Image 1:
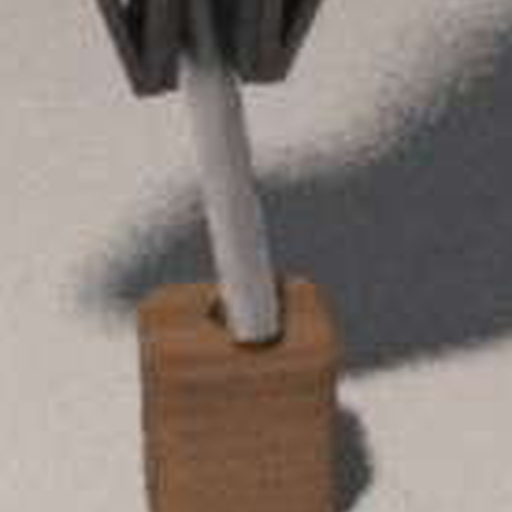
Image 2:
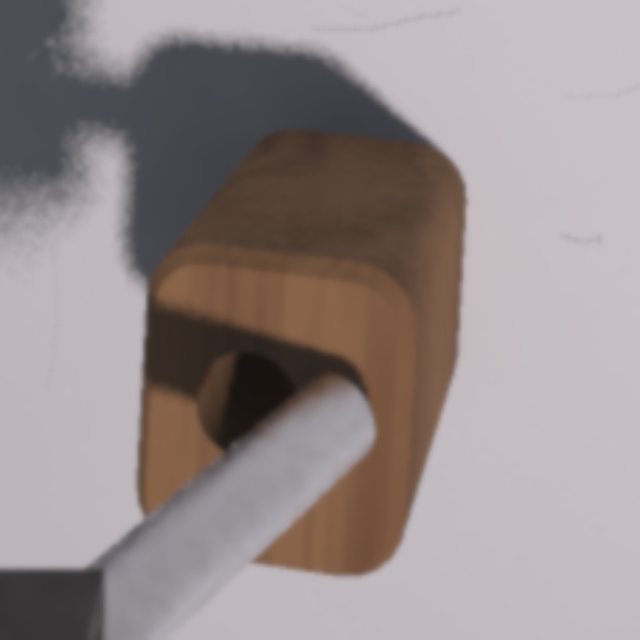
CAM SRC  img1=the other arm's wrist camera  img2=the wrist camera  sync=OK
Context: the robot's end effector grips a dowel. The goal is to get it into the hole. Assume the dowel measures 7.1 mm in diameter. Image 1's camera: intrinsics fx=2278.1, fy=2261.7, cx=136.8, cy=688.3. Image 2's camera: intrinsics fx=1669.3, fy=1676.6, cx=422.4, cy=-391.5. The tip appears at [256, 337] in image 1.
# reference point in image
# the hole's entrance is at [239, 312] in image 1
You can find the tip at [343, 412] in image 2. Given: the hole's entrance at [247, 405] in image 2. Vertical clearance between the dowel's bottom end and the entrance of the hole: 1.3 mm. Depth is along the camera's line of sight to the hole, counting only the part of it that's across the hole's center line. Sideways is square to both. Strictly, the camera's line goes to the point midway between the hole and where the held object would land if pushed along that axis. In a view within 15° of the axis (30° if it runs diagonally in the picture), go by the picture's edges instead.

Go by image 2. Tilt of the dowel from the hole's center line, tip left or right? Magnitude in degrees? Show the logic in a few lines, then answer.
Tip at [343, 412]
20 mm back along its center line: [182, 554]
If it were straight, that would be at [283, 551]
The difference has a component of 89.4 px left
At about 14.42 px/mm, that's 89.4 / 14.42 = 6.2 mm
Its rear end leans asin(6.2 / 20) = 18° that way, so its tip points right
Answer: 18 degrees right
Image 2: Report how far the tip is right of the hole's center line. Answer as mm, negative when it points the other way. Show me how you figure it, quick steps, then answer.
Tip at [343, 412], hole at [247, 405]
Gap along the axis ≈ 1.3 mm
Pushed straight in, it lands at [346, 405]
Its miss has a component of 89.0 px right
Scale that way ≈ 12.29 px/mm
Offset = 89.0 / 12.29 = 7.2 mm
Answer: 7.2
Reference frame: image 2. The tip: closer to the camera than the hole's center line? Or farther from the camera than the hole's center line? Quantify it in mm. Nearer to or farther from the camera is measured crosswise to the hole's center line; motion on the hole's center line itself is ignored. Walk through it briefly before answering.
Image 2: tip at [343, 412], hole at [247, 405]
Image 1: tip at [256, 337], hole at [239, 312]
Let g be the gap along the axis, d the offset away from image 2's camera, and s the offset to the right in image 2
s ≈ 7.2 mm
In image 2 it looks -3.4 mm out along the axis: 0.49 g + 0.87 d - 0.04 s = -3.4
In image 1 it looks -3.3 mm out along the axis: 0.84 g + 0.14 d - 0.52 s = -3.3
Solving: g = 1.2 mm, d = -4.3 mm
Answer: 4.3 mm closer
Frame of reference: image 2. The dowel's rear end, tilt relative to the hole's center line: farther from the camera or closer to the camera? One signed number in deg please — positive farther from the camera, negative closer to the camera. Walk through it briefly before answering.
Tip at [343, 412]
20 mm back along its center line: [182, 554]
If it were straight, that would be at [283, 551]
The difference has a component of 71.1 px farther from the camera
At about 13.61 px/mm, that's 71.1 / 13.61 = 5.2 mm
Its rear end leans asin(5.2 / 20) = 15° that way, so its tip points closer to the camera
Answer: 15
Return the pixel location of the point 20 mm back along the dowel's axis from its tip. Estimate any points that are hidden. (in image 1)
[230, 189]
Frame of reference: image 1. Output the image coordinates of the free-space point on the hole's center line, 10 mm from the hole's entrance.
[238, 249]
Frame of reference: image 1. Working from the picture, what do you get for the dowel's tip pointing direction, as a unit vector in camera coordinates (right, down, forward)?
[0.19, 0.92, 0.34]
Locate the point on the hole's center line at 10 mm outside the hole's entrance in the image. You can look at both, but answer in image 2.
[212, 467]
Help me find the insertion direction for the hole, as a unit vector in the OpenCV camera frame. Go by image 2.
[0.16, -0.01, 0.99]
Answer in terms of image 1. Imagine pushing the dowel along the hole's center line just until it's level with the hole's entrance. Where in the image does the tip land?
[256, 345]
